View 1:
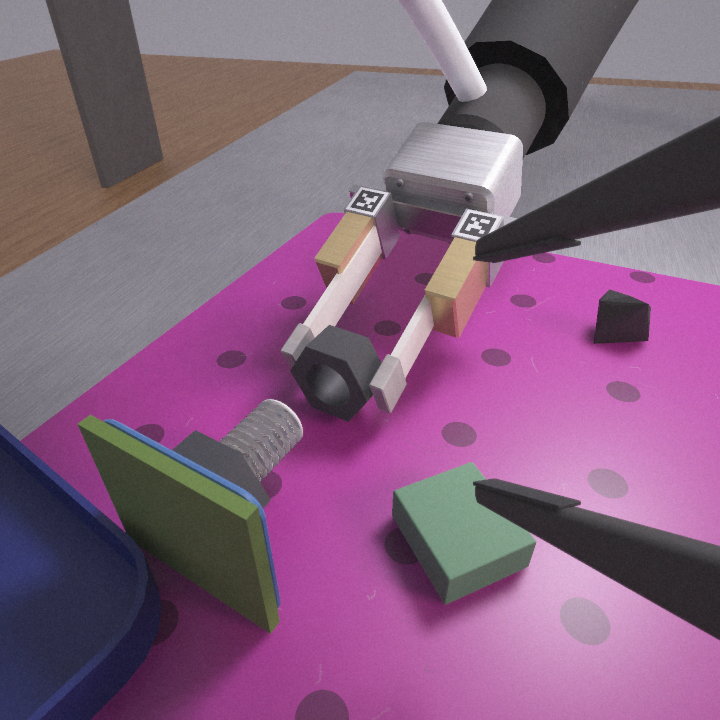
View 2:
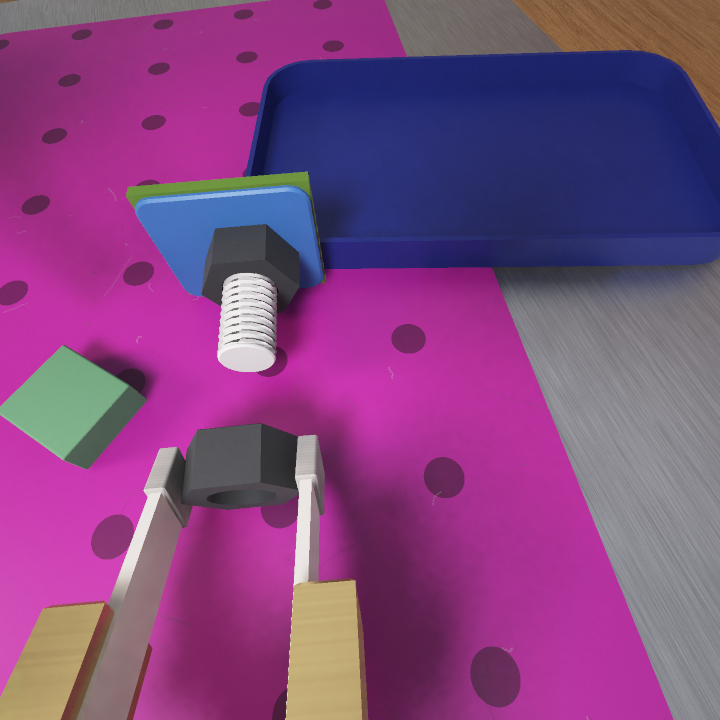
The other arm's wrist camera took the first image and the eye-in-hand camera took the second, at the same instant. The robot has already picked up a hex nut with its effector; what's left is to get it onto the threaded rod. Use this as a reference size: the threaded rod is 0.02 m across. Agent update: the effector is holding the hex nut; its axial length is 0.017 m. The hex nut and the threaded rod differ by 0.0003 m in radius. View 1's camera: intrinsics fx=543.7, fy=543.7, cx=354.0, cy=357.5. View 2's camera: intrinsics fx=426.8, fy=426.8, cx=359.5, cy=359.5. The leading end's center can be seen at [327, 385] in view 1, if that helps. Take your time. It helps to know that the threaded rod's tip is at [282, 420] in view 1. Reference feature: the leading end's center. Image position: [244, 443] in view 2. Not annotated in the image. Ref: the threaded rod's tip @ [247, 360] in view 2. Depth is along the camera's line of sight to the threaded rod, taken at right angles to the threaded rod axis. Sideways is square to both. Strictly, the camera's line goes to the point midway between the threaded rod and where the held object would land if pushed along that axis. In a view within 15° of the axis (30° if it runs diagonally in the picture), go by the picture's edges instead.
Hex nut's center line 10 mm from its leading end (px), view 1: [340, 371]
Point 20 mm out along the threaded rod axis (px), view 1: [314, 388]
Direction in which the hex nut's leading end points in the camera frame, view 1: [-0.51, 0.54, -0.67]
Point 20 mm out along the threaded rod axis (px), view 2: [244, 415]
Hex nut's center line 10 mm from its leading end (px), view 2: [243, 474]
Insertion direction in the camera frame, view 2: [-0.08, -0.88, 0.47]
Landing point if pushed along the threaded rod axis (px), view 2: [248, 365]
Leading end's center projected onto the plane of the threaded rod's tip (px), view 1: [284, 428]

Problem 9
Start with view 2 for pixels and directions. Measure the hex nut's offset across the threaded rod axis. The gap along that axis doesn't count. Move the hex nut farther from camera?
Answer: No

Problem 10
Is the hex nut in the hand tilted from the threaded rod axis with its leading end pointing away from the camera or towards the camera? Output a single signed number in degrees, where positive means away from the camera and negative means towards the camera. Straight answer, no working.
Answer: 1

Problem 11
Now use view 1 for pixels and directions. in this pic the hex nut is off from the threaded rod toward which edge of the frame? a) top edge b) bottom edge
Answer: b

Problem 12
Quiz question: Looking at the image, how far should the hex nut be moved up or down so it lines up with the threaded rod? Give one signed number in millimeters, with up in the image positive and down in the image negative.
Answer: +2.8 mm
